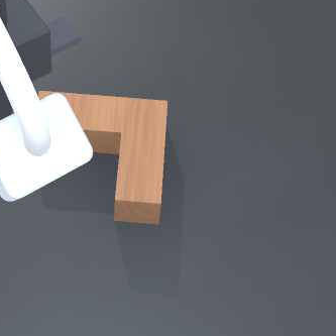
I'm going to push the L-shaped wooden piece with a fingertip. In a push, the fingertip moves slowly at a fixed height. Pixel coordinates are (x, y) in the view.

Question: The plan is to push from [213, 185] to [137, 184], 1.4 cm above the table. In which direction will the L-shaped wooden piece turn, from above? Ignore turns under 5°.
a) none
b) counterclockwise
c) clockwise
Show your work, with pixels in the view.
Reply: In the view, it goes mostly left.
The center of mass is at [115, 143].
The push's line passes below the center of mass.
Pushing left, below the center of mass, turns it clockwise.
Answer: c
